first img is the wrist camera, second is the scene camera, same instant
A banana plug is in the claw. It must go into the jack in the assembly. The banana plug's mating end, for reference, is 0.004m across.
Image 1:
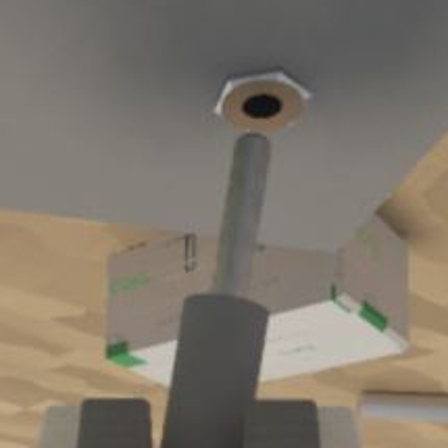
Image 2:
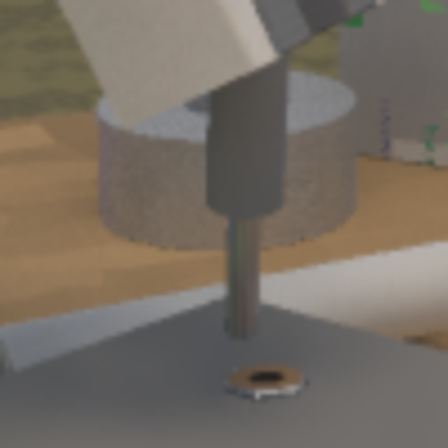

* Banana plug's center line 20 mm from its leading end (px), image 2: (245, 185)
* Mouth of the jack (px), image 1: (262, 106)
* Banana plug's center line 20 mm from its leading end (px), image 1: (223, 326)
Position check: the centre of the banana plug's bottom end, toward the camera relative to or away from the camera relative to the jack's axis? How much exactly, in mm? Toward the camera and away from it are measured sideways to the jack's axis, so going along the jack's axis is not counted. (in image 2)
Away, 0.5 mm
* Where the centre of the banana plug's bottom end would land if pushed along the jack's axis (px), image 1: (254, 90)
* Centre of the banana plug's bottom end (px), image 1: (254, 139)
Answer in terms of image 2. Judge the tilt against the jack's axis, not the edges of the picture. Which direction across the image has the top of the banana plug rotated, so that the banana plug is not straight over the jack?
Right
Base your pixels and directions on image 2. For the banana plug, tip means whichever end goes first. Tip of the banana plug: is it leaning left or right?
Left.
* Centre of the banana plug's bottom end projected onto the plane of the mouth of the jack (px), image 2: (241, 377)
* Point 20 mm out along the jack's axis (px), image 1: (261, 281)
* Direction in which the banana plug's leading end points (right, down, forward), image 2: [0.06, 0.79, 0.61]
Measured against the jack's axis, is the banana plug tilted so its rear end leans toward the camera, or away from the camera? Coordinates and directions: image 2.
Toward
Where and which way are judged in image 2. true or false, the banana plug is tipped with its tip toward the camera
false
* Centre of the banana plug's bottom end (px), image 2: (241, 333)
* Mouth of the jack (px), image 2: (266, 378)
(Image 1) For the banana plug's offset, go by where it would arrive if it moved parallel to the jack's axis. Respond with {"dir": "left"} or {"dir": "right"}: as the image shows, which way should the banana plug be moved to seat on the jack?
{"dir": "right"}
